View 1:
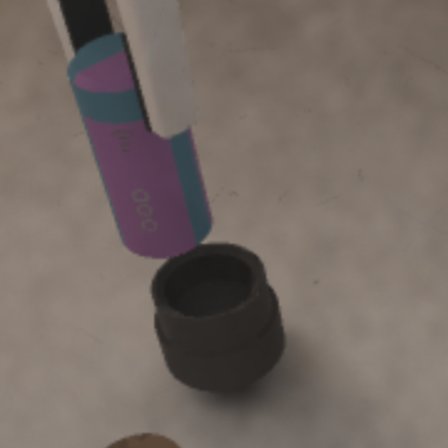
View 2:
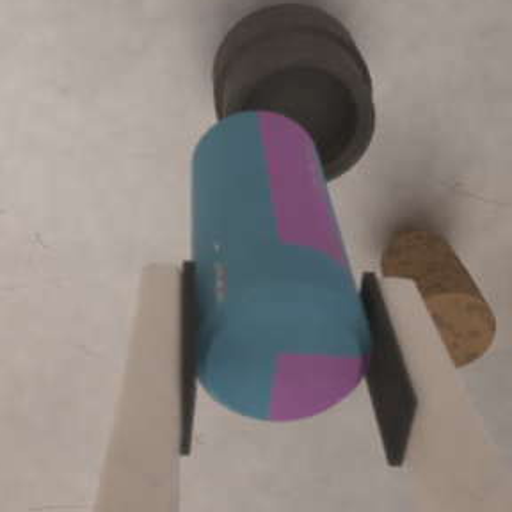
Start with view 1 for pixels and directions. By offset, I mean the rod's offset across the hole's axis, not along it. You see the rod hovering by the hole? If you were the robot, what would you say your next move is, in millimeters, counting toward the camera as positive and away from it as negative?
+9 mm

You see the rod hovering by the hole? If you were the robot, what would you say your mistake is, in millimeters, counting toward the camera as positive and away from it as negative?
-9 mm

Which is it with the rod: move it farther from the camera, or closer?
Move it closer to the camera, 9 mm.

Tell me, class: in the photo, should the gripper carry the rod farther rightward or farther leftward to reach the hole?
It should carry it farther rightward.

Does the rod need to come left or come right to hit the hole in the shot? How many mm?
Right, 7 mm
